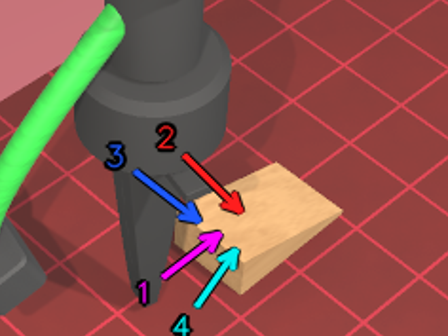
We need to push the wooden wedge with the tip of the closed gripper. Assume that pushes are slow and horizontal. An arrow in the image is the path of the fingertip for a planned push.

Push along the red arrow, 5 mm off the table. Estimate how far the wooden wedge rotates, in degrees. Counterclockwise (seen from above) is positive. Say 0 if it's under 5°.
-14
